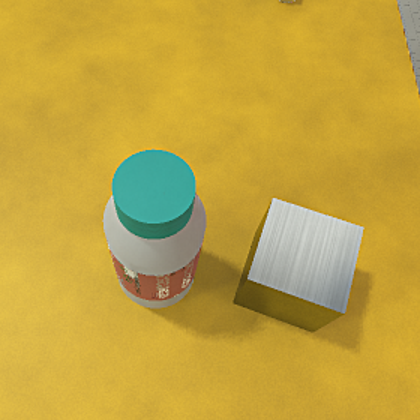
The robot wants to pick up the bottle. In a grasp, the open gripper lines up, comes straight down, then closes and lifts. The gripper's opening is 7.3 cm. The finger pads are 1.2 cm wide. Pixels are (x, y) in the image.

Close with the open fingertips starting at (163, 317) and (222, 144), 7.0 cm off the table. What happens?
It slips out of the fingers as they lift.
